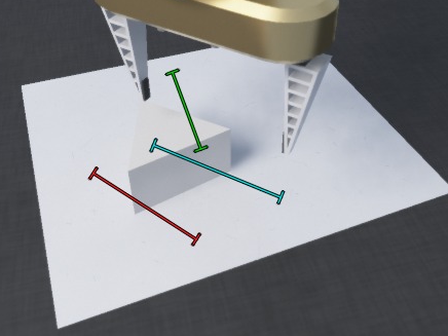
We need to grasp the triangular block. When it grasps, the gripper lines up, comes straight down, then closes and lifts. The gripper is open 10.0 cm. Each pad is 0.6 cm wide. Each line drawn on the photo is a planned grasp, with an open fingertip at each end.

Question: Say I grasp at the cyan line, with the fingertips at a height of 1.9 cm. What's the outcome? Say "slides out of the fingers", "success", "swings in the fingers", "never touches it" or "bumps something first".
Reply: bumps something first
